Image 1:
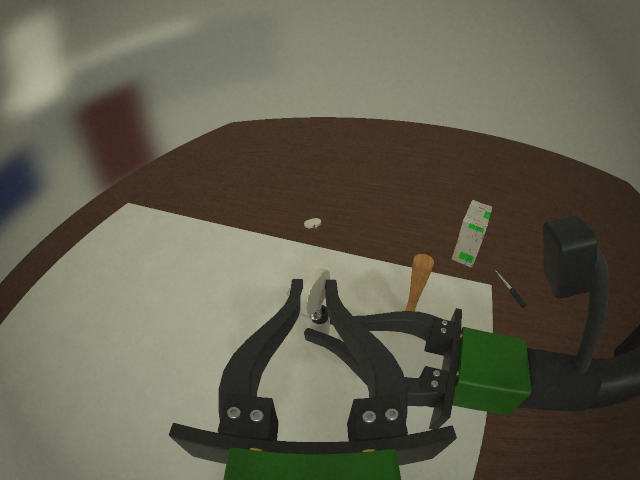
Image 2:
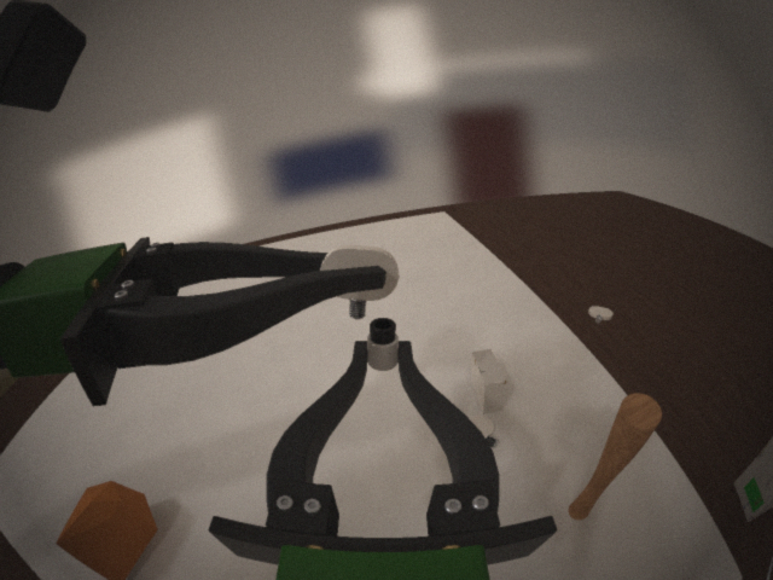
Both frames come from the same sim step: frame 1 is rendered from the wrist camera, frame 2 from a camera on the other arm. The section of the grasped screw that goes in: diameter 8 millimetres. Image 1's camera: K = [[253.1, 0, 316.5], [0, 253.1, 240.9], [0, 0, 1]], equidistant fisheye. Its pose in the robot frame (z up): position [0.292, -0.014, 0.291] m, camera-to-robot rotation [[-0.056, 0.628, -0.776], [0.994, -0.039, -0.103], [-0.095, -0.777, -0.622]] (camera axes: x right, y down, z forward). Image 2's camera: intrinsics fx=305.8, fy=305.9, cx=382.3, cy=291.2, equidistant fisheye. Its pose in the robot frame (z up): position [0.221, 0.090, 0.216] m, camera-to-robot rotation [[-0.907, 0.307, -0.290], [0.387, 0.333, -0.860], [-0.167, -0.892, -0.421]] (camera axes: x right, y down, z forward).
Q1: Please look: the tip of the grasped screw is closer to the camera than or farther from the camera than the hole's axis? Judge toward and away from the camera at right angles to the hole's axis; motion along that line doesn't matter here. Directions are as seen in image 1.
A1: closer
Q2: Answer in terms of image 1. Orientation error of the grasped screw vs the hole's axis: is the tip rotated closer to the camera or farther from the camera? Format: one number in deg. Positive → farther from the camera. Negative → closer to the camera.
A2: -5
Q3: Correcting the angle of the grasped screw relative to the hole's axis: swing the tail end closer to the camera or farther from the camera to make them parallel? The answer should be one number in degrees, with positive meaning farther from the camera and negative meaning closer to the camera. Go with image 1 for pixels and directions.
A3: -5
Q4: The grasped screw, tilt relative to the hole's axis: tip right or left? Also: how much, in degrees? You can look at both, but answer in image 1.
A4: left, 1°
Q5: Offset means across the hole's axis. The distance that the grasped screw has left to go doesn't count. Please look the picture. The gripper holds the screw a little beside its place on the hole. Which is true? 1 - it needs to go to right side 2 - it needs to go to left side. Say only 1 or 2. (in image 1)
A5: 1
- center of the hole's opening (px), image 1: [319, 310]
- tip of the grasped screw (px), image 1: [315, 316]
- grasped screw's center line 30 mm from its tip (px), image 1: [316, 280]
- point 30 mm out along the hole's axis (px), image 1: [319, 278]
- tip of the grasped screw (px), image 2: [357, 315]
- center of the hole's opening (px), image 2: [382, 323]
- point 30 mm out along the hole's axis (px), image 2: [382, 266]
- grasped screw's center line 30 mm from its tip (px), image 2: [360, 255]
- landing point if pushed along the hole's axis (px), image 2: [357, 326]
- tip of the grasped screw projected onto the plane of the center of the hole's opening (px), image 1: [315, 322]
